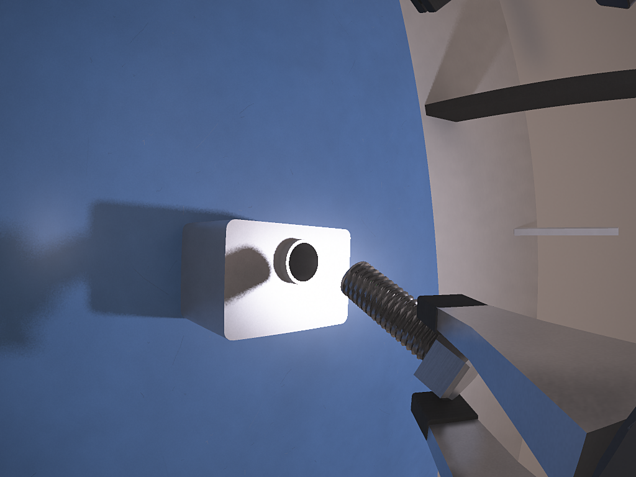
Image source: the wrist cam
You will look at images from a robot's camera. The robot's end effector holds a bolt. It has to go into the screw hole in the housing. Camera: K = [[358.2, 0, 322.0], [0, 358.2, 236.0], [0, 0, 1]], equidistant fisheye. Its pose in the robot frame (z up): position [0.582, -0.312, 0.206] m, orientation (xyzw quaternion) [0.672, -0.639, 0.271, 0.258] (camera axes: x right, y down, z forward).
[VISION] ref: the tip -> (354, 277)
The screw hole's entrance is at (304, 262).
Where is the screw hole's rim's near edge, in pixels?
(288, 260)
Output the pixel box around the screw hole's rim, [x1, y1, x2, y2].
[288, 242, 318, 281]
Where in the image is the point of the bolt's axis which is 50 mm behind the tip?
(431, 339)
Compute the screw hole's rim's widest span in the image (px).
39 px
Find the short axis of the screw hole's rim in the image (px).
29 px
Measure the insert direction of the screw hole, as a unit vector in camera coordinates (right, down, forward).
[-0.69, 0.00, 0.72]
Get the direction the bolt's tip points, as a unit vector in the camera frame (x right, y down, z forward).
[-0.60, -0.47, 0.65]
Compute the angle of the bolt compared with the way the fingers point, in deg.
49 degrees
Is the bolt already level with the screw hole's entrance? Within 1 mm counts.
No
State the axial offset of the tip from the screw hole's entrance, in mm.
30 mm
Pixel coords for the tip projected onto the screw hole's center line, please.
(345, 265)
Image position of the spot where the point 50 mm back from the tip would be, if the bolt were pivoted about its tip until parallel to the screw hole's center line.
(447, 286)
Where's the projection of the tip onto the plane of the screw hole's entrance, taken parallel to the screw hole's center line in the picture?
(313, 273)
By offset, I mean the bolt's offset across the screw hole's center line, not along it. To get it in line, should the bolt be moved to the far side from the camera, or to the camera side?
To the camera side, 8 mm.
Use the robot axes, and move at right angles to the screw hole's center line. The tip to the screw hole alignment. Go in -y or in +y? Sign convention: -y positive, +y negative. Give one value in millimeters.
-7
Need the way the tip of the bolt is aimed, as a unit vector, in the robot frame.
[0.47, 0.00, -0.88]
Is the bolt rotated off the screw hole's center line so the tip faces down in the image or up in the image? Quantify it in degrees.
Up, 28 degrees
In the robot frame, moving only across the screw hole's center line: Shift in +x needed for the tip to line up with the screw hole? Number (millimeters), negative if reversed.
6
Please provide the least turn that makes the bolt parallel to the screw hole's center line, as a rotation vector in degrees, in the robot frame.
[0, 28, 0]
